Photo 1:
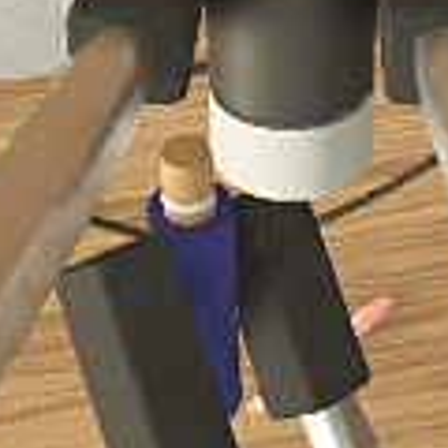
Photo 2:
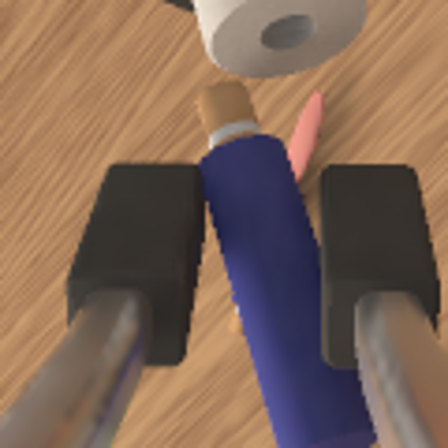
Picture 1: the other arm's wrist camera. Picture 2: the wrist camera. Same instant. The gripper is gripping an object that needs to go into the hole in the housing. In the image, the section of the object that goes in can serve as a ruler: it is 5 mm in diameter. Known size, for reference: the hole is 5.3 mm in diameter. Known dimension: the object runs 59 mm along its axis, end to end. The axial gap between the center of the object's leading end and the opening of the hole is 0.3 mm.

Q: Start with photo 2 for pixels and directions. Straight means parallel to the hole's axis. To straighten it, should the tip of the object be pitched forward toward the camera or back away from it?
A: The tip should be pitched back away from the camera.

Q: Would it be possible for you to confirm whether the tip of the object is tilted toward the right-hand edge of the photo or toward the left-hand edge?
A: It is tilted toward the left-hand edge.

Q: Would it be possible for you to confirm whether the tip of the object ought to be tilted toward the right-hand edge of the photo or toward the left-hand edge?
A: It ought to be tilted toward the right-hand edge.

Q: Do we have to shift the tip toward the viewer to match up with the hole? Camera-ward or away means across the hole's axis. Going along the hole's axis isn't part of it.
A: Yes

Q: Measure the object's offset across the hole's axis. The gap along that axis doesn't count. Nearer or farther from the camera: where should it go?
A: nearer
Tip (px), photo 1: (186, 150)
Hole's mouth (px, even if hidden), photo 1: (292, 149)
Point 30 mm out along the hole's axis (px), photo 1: (295, 376)
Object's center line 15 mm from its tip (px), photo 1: (194, 265)
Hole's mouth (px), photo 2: (288, 32)
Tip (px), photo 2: (221, 94)
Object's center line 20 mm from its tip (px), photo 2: (281, 287)
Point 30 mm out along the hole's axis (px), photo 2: (383, 340)
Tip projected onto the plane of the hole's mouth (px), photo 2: (221, 91)
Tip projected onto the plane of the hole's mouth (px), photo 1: (186, 148)
